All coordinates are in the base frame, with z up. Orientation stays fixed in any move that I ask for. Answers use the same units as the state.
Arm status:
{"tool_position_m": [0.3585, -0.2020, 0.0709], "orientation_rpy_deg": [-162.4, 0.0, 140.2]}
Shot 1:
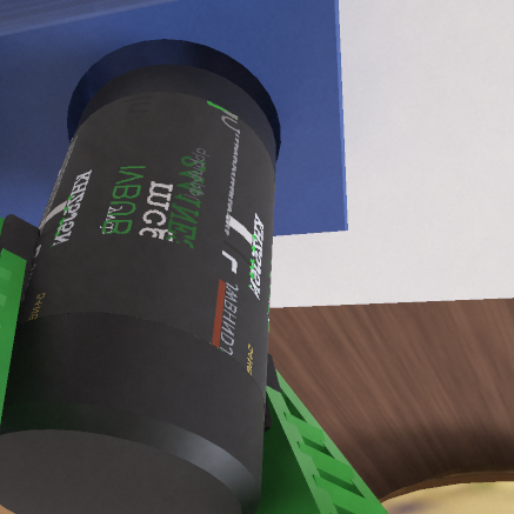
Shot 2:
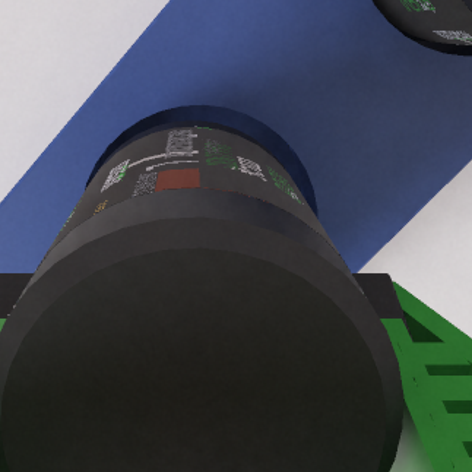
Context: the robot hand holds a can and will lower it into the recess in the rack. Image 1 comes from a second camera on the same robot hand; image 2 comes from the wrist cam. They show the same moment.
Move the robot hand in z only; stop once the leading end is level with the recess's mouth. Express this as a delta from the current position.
[0.0000, 0.0000, -0.0020]
